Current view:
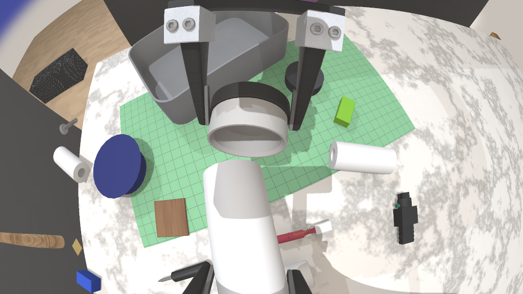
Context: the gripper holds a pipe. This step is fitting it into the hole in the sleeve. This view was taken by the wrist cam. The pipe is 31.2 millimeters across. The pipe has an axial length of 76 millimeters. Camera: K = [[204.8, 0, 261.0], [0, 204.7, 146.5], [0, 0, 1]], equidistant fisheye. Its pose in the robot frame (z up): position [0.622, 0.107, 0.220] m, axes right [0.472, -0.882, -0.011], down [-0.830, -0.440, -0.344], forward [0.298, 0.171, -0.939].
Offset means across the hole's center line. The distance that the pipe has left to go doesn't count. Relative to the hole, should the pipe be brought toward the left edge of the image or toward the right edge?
It should be brought toward the right edge.
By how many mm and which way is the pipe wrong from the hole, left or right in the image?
6.2 mm left
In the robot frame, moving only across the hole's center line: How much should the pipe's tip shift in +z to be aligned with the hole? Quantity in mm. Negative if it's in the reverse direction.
3.7
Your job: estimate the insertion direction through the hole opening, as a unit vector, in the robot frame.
[0.90, 0.42, -0.05]
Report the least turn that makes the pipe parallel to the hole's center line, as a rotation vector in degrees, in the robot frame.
[3, -8, -14]
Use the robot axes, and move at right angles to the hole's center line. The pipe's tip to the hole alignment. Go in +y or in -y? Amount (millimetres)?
-y, 6.0 mm
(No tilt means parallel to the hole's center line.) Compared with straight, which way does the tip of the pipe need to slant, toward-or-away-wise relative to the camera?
Toward the camera
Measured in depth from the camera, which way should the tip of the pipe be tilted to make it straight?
Toward the camera
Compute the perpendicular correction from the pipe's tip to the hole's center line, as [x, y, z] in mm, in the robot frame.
[3.0, -6.0, 3.7]
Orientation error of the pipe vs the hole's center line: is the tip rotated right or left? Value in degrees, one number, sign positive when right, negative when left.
-13
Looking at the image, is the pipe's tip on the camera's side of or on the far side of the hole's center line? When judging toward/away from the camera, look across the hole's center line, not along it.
Far side
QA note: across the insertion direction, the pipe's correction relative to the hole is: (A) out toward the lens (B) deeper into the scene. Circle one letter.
A
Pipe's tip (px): [232, 174]
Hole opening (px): [247, 143]
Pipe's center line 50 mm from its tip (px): [249, 271]
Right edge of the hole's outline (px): [280, 147]
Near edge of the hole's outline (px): [249, 128]
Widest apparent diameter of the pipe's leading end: 59 px
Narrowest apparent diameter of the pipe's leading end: 25 px
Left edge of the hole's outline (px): [213, 140]
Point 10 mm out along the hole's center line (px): [245, 161]
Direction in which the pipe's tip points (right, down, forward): [-0.20, -0.83, 0.52]
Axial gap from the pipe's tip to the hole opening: 16.1 mm
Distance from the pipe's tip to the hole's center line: 7.7 mm
